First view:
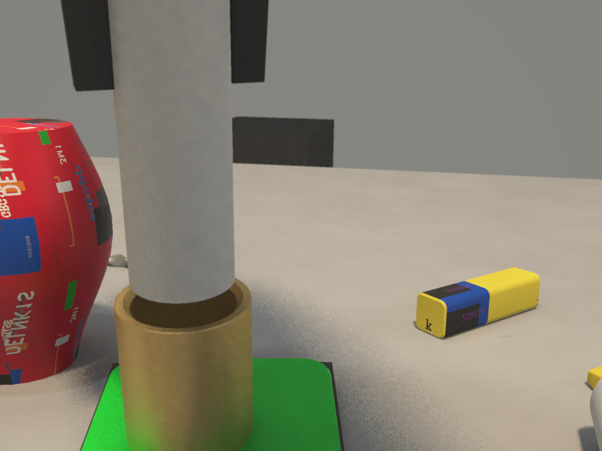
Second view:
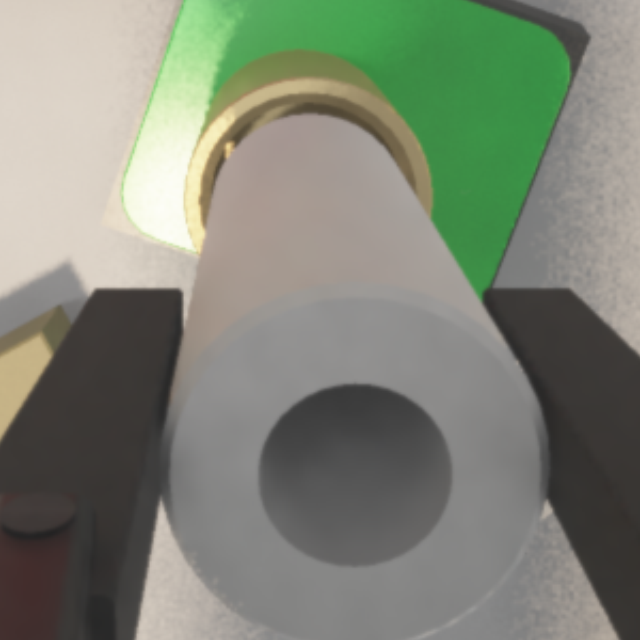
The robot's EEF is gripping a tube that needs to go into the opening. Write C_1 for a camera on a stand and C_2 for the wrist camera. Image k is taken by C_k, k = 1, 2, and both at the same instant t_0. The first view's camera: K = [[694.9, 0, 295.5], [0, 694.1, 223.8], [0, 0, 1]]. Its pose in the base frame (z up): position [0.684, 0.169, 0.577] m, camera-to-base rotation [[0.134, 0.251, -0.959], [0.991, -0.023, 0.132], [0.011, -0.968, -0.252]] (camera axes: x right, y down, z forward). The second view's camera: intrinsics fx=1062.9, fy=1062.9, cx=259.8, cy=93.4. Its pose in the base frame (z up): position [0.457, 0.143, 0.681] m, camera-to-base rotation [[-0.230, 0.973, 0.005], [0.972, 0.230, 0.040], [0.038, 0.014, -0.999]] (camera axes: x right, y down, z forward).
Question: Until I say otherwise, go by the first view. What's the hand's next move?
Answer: It's lined up and straight, so push it straight in.
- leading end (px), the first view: [182, 278]
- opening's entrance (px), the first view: [183, 297]
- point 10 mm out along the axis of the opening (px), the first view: [182, 269]
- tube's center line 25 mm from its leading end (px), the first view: [178, 203]
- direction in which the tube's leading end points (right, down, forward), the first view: [-0.02, 0.93, 0.37]
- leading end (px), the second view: [309, 211]
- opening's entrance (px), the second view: [307, 200]
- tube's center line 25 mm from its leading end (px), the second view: [316, 253]
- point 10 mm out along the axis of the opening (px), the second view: [310, 215]
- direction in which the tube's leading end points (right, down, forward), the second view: [0.00, -0.13, 0.99]
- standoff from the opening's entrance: 7 mm
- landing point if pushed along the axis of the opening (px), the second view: [307, 201]
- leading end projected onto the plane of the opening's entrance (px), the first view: [183, 297]
